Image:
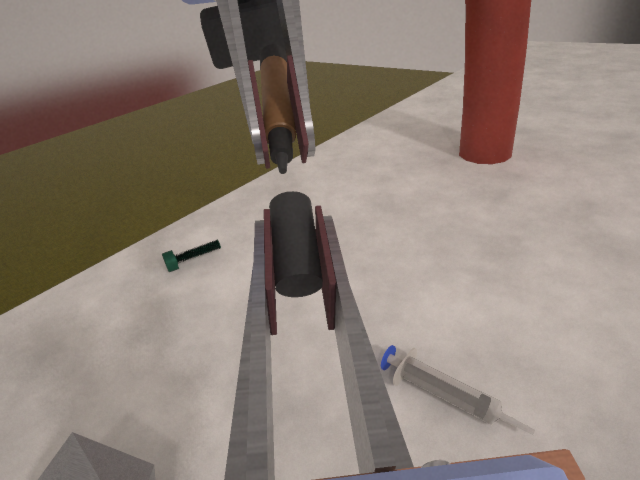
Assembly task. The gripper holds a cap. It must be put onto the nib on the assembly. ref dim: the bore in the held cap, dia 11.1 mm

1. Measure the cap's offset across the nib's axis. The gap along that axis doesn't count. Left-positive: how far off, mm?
-1.6 mm

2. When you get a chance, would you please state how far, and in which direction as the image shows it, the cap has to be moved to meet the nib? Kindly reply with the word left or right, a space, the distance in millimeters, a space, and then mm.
left 1.6 mm

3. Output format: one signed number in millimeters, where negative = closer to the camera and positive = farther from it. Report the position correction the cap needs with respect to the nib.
-1.5

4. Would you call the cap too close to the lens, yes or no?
No

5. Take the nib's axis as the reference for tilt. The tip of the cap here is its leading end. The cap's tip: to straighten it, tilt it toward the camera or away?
Away, by 2°.

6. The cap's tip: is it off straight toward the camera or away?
Toward, by 2°.

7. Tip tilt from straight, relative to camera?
2° toward the camera.
